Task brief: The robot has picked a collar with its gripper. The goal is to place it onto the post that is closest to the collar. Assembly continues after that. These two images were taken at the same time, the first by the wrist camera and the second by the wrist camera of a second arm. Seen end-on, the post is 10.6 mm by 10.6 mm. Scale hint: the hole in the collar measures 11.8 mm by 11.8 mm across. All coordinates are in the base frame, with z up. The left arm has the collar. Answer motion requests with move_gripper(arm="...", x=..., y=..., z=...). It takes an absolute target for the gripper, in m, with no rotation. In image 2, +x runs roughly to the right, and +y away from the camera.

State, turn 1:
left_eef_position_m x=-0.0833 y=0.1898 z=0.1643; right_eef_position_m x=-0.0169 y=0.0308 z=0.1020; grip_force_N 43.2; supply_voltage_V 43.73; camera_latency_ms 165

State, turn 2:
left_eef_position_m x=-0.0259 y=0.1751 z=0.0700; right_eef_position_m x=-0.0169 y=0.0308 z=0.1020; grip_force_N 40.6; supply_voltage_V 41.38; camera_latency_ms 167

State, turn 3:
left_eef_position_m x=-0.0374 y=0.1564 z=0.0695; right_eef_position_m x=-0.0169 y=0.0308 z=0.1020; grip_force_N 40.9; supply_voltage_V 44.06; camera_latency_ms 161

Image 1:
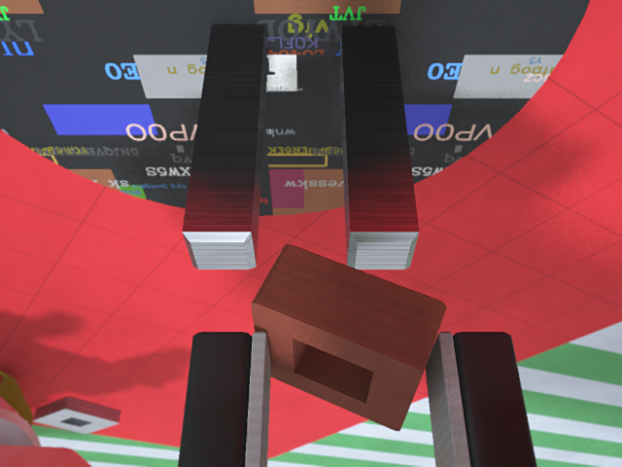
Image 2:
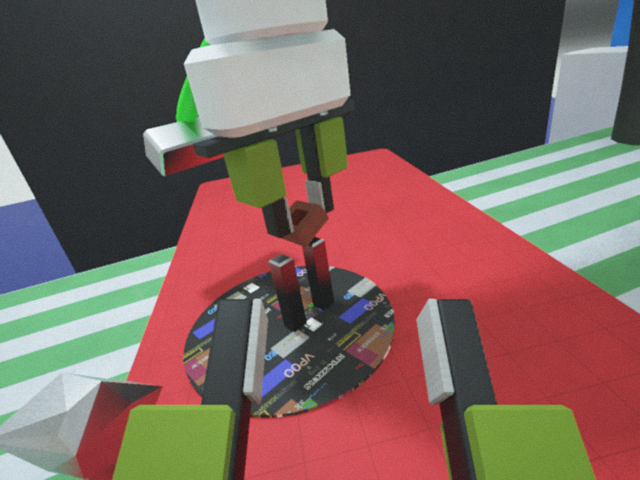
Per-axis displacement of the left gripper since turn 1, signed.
x=0.0459 y=-0.0334 z=-0.0948
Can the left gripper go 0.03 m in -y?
move_gripper(arm="left", x=-0.0374, y=0.1264, z=0.0695)
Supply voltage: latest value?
44.06 V
